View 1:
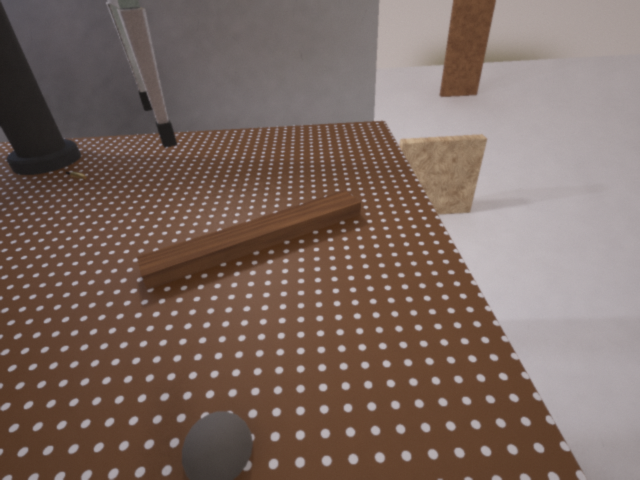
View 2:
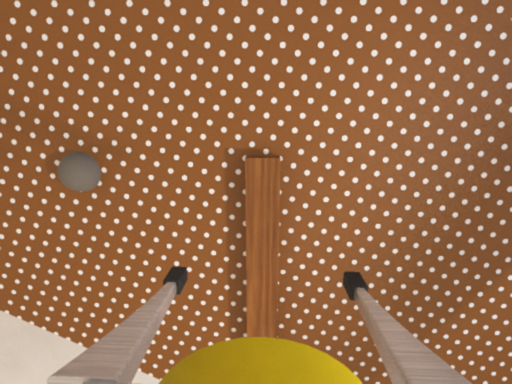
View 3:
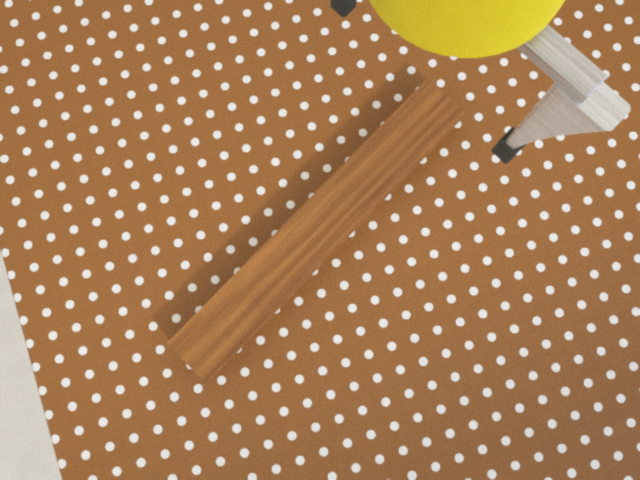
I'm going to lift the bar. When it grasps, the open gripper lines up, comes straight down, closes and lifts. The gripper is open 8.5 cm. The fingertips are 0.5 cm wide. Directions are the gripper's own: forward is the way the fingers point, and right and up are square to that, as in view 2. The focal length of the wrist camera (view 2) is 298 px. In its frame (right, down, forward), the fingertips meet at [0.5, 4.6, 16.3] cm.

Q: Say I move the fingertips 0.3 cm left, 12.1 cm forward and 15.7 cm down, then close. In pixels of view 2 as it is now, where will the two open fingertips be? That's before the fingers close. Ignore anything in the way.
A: [220, 347] and [299, 350]

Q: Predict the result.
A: It's held firmly, and lifts cleanly.

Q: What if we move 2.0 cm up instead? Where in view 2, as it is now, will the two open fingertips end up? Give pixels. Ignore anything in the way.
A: [185, 239] and [346, 243]

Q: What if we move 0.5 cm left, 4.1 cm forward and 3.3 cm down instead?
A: [197, 286] and [317, 289]

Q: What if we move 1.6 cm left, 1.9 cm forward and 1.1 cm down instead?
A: [171, 273] and [307, 277]

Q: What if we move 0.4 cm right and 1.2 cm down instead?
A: [196, 293] and [348, 298]
